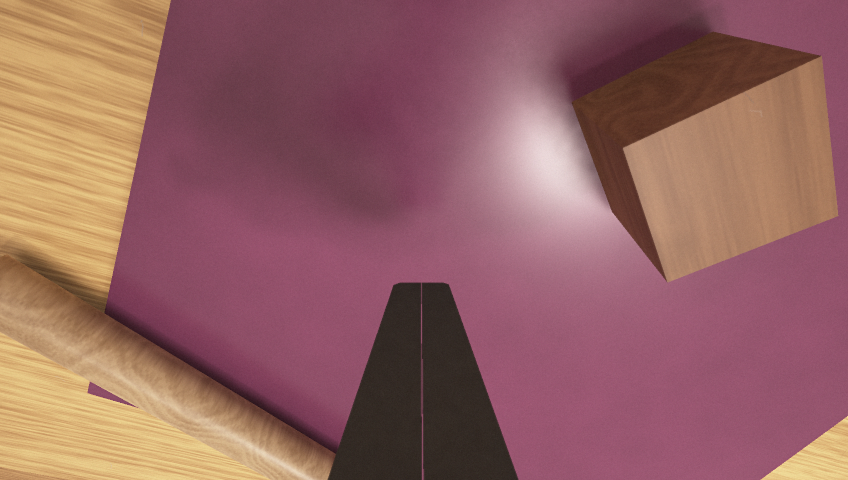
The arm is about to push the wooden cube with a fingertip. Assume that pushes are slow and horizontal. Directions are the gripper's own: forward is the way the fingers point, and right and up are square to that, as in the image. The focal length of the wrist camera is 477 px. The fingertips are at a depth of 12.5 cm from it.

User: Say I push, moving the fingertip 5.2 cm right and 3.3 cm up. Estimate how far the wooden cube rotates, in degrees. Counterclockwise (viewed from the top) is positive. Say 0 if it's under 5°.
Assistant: -9

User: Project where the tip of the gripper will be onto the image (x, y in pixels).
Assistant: (648, 169)

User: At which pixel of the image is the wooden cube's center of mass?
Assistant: (690, 153)

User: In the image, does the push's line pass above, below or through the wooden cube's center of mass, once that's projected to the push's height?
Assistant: Above it

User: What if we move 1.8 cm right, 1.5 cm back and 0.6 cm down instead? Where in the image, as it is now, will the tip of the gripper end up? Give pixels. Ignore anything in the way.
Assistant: (495, 345)

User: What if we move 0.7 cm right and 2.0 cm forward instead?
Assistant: (444, 248)
